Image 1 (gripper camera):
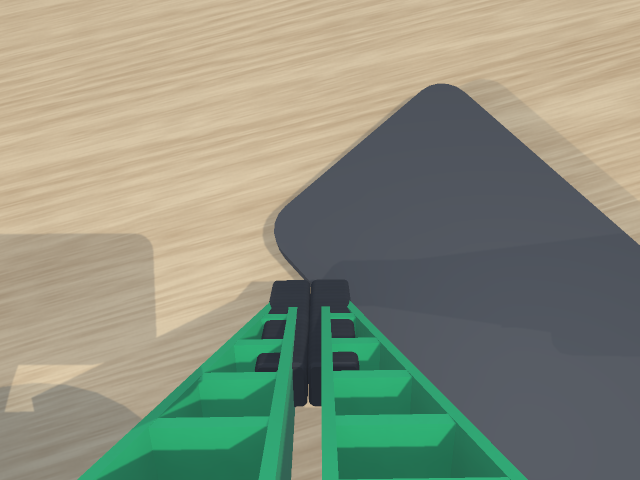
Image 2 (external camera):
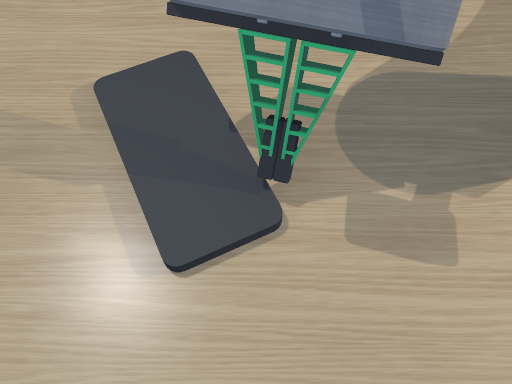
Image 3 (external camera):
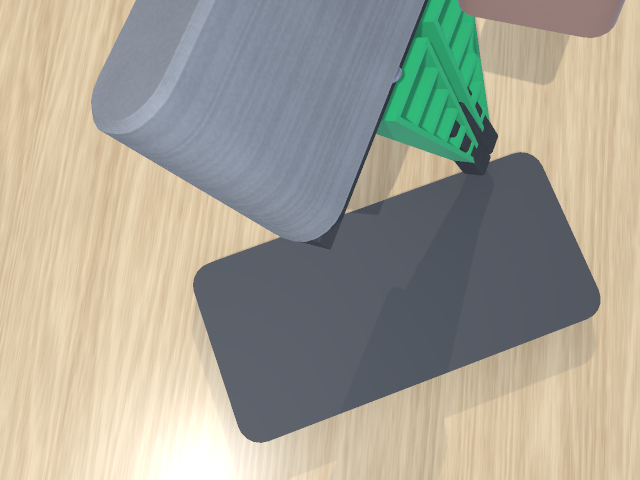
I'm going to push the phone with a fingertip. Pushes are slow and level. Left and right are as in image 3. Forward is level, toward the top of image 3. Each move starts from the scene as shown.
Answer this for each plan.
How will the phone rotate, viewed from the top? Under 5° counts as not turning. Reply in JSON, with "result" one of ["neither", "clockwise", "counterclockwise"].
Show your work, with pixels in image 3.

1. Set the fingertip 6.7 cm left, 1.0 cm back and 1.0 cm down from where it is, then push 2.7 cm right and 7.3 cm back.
Center of mass: [395, 291]
Path: [301, 188] to [374, 384]
Looking along the push, its line passes 1.9 cm right of the center of mass.
Pushing on the right turns it counterclockwise.
Answer: {"result": "counterclockwise"}

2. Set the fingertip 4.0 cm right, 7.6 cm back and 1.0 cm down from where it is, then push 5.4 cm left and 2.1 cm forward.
Center of mass: [395, 291]
Path: [591, 362] to [442, 303]
Looking along the push, its line passes 0.3 cm right of the center of mass.
The fingertip meets that side 48° from head-on, so it slides along it, and the force ends up right of the center of mass.
That turns it counterclockwise.
Answer: {"result": "counterclockwise"}

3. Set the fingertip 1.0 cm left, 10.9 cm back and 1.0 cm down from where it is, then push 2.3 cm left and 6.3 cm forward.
Center of mass: [395, 291]
Path: [459, 456] to [389, 278]
The line of the push goes through the center of mass.
That leaves almost no lever to turn it.
Answer: {"result": "neither"}

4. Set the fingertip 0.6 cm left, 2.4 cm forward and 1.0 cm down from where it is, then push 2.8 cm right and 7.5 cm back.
Center of mass: [395, 291]
Path: [456, 104] to [538, 293]
Looking along the push, its line passes 5.0 cm left of the center of mass.
Pushing on the left turns it clockwise.
Answer: {"result": "clockwise"}

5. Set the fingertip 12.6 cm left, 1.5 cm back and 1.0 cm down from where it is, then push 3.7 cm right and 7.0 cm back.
Center of mass: [395, 291]
Path: [147, 200] to [238, 388]
Looking along the push, its line passes 6.7 cm right of the center of mass.
Pushing on the right turns it counterclockwise.
Answer: {"result": "counterclockwise"}
